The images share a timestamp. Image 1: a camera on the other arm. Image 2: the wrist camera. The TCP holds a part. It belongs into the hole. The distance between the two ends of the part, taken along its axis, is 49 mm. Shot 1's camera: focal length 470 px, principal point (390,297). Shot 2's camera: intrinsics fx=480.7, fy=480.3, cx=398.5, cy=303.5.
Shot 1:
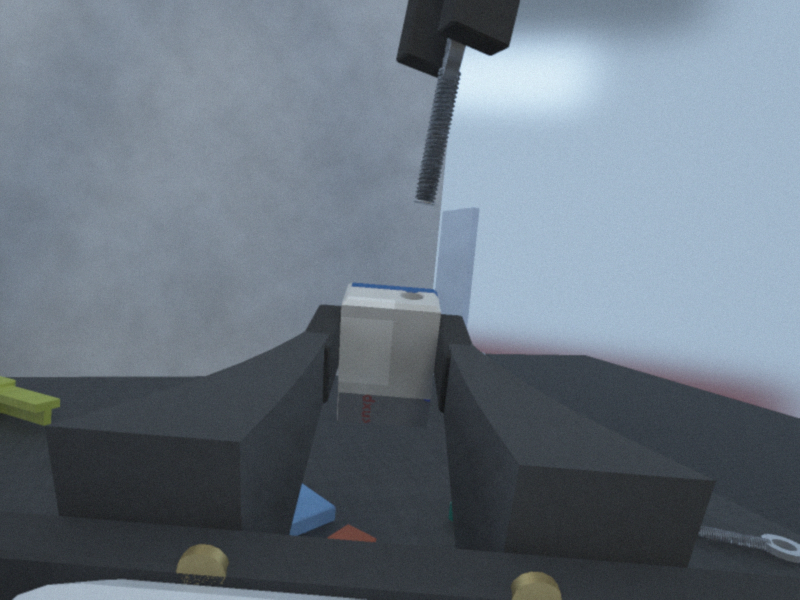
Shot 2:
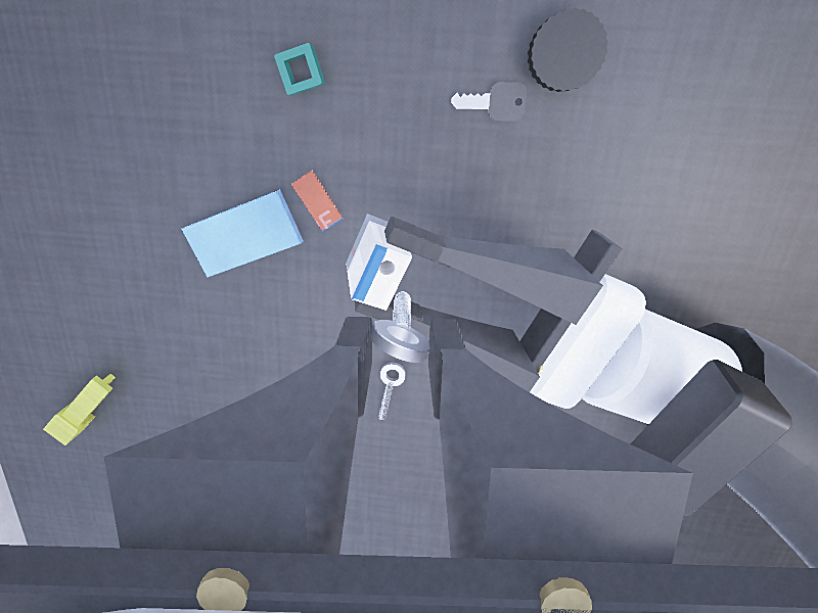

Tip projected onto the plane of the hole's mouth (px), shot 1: (414,298)
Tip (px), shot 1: (424,203)
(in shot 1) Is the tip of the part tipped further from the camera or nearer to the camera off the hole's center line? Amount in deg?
Nearer, 14 degrees
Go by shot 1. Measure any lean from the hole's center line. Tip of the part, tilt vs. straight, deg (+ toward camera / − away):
14°
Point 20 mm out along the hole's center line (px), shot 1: (418,226)
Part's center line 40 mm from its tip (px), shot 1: (455,44)
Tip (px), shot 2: (402,298)
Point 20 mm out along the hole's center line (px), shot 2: (393,290)
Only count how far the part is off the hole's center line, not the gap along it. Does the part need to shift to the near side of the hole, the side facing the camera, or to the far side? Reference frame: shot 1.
far
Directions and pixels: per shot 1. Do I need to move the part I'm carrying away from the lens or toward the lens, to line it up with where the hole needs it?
I need to move it away from the lens.
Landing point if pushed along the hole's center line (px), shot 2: (392,268)
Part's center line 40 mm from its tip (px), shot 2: (400,340)
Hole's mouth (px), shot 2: (387,268)
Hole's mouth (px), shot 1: (411,295)
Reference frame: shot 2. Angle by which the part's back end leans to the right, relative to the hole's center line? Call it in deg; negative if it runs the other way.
-6
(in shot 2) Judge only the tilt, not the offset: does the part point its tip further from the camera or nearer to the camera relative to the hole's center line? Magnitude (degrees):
Further, 14 degrees
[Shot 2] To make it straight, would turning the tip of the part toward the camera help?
Yes
